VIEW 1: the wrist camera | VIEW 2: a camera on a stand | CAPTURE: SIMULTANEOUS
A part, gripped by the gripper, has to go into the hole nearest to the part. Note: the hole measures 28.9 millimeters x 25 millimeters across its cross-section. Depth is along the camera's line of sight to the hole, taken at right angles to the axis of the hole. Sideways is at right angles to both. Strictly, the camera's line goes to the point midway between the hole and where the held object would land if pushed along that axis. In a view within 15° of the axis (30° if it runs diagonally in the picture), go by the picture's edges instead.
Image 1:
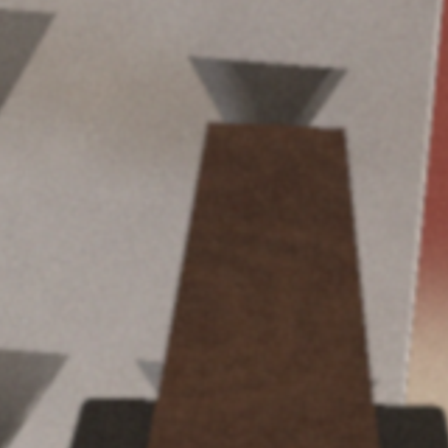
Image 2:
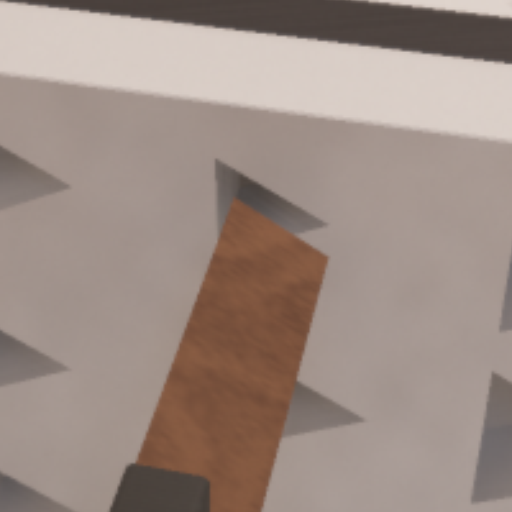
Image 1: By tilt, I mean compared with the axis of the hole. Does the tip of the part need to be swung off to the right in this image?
Yes.

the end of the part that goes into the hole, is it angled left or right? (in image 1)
left

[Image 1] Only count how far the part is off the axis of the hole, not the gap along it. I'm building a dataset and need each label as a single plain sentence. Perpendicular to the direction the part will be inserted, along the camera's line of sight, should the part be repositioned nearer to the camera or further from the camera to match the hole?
It should be repositioned nearer to the camera.

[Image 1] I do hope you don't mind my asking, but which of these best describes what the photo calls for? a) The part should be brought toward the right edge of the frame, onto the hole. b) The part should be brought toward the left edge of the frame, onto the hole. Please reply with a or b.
b
